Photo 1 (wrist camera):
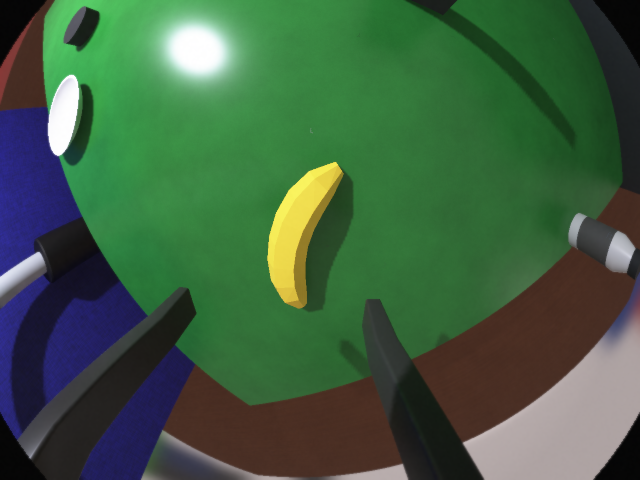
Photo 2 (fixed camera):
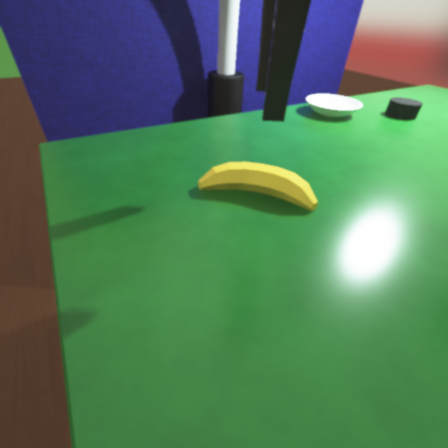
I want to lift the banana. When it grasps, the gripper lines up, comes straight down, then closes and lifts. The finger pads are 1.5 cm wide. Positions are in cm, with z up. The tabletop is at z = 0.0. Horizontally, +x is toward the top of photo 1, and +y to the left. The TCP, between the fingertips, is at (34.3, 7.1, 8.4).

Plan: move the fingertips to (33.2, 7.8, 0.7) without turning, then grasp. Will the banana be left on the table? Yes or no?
No
